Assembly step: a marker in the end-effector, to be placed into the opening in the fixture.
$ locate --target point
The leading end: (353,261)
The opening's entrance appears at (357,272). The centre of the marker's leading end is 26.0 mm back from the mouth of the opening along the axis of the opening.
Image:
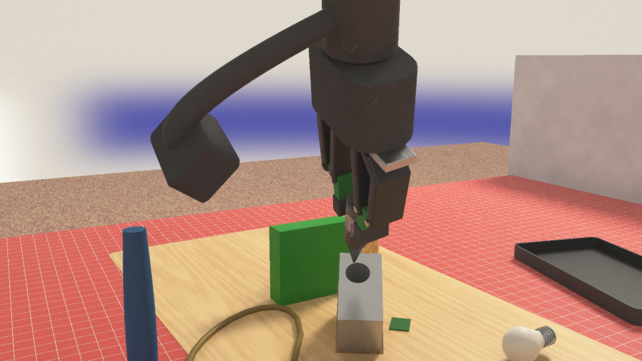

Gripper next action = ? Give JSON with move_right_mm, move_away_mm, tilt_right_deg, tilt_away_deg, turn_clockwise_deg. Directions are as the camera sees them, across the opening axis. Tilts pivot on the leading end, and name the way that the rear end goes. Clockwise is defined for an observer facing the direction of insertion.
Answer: {"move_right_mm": 3.3, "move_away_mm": 8.0, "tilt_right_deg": -2, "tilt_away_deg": 13, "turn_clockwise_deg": 0}
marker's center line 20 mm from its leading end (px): (355,251)
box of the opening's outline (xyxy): [345, 262, 370, 283]
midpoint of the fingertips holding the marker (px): (360,221)
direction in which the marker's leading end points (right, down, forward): [0.00, 0.52, 0.85]
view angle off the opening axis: 36.2 degrees
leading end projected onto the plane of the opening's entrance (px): (353,280)
